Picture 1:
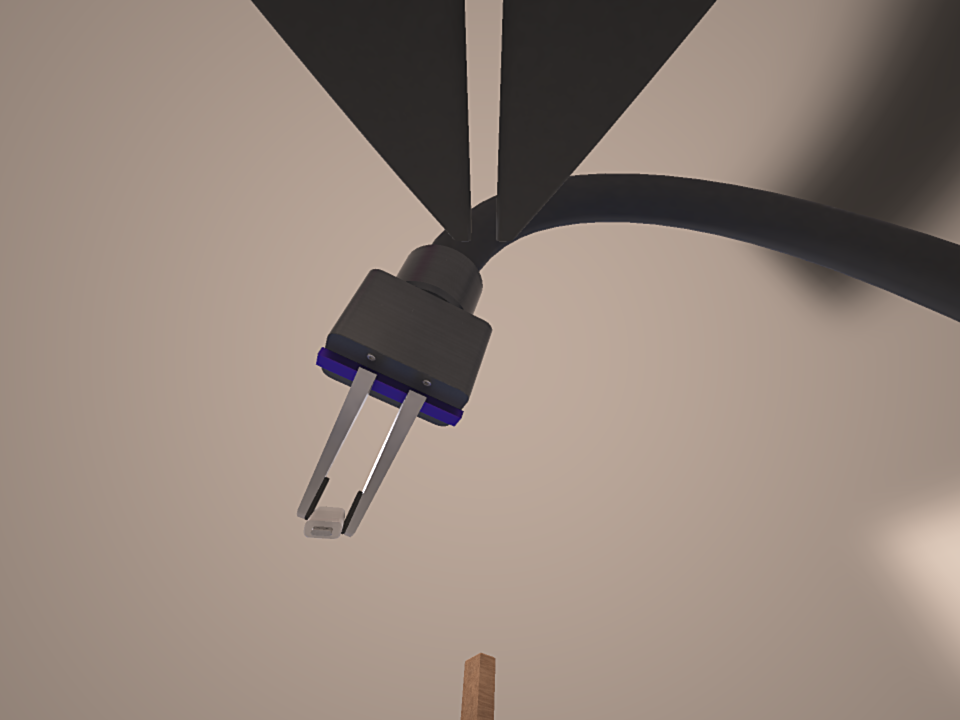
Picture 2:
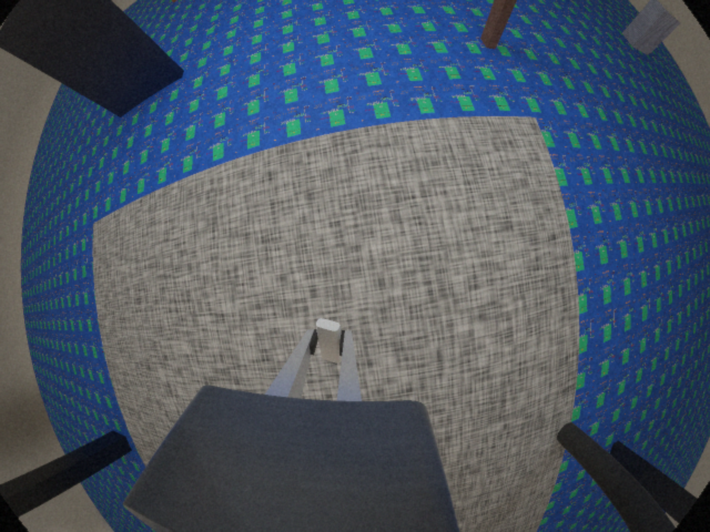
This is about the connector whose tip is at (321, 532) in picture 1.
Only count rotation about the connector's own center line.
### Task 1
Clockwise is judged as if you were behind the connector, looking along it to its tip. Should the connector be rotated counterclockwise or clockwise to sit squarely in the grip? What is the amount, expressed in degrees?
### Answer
17 degrees counterclockwise

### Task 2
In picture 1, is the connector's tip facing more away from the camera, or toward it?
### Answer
Toward

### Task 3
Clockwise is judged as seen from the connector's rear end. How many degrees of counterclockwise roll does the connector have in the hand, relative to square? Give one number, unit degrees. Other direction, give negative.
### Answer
-17

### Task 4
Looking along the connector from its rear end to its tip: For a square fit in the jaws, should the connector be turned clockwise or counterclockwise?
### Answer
Counterclockwise

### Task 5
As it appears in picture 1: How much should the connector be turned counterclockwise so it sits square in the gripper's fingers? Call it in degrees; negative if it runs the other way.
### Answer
-17
